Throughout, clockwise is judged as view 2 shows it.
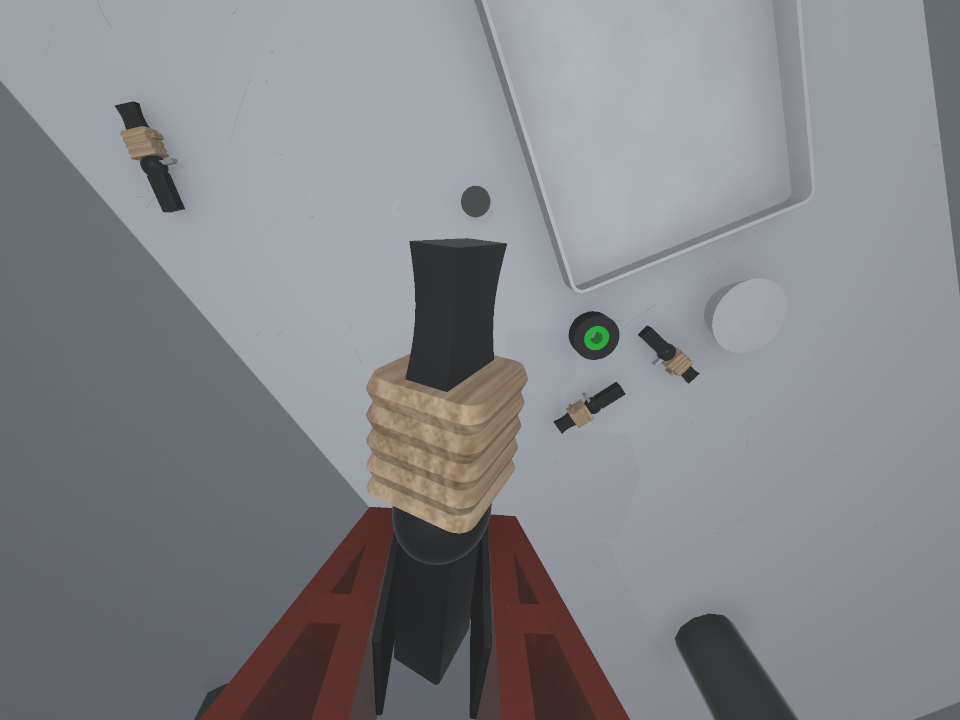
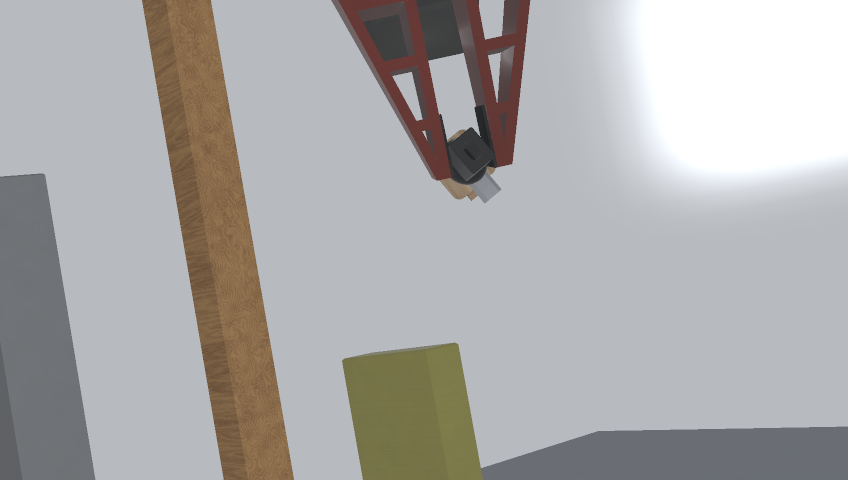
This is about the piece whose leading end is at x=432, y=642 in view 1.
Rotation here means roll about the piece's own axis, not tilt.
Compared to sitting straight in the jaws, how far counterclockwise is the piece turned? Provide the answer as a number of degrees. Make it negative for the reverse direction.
+28

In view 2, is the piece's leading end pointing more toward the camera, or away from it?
toward

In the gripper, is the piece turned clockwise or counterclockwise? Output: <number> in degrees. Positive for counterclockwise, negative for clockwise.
+28

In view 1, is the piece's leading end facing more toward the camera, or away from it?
away
